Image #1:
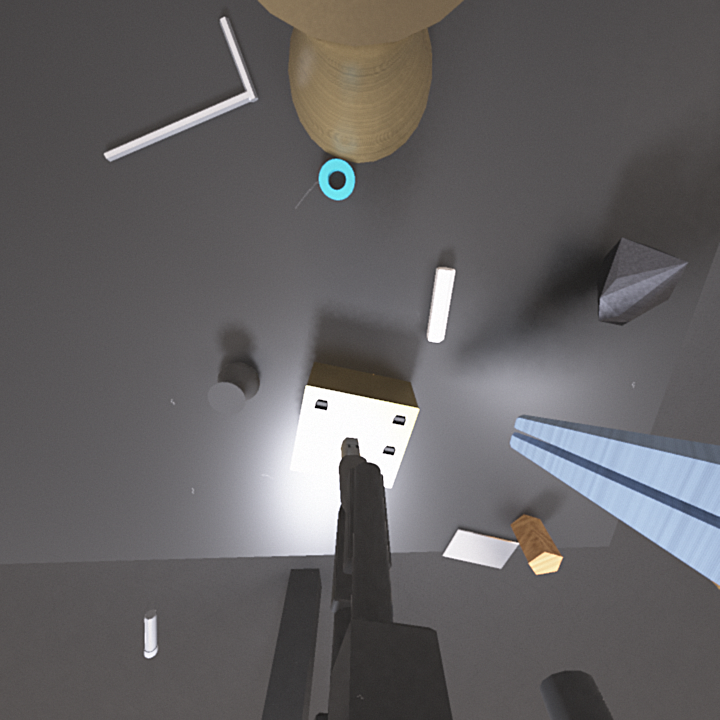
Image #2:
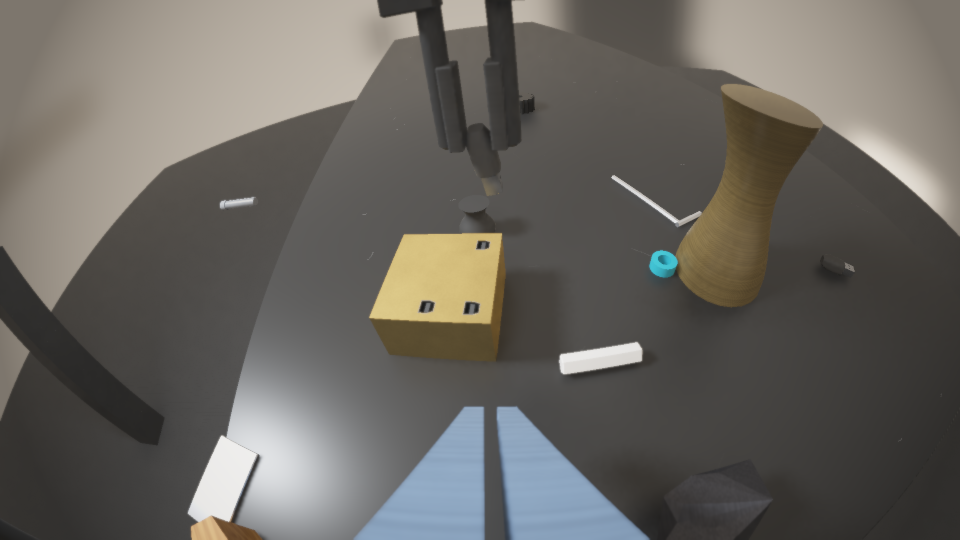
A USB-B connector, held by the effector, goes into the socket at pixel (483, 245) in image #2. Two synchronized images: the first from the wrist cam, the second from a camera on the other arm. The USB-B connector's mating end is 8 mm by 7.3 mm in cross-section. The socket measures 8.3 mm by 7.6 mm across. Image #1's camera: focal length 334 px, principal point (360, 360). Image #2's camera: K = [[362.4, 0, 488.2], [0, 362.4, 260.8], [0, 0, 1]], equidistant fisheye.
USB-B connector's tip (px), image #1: (350, 442)
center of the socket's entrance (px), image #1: (321, 404)
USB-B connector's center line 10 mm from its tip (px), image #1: (352, 459)
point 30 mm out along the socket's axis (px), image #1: (315, 434)
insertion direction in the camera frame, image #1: [0.00, -0.40, 0.92]
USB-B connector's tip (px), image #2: (495, 189)
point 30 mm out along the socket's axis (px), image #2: (477, 202)
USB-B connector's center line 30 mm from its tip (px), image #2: (478, 136)
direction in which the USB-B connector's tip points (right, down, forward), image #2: [0.25, 0.62, 0.74]
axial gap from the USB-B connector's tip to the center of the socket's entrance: 47.7 mm
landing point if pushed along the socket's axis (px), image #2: (502, 263)
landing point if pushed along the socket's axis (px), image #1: (352, 391)
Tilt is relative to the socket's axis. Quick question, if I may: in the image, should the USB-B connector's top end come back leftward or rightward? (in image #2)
It should come back 9° rightward.
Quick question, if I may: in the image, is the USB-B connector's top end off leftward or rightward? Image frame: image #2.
It is off 9° leftward.
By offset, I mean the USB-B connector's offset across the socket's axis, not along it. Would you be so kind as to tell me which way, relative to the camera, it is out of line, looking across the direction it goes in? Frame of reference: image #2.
Toward the camera
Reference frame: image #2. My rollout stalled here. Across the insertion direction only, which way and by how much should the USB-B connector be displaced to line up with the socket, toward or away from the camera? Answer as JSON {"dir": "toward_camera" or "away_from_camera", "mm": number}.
{"dir": "away_from_camera", "mm": 17.9}
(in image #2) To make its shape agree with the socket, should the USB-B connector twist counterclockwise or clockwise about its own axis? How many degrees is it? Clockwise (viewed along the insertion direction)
0°
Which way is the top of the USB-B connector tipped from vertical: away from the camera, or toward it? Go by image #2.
toward
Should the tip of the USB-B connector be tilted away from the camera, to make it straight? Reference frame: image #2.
No
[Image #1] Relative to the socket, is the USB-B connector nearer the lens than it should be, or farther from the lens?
Nearer
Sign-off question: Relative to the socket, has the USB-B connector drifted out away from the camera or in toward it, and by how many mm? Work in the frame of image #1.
In toward the camera, 11.3 mm
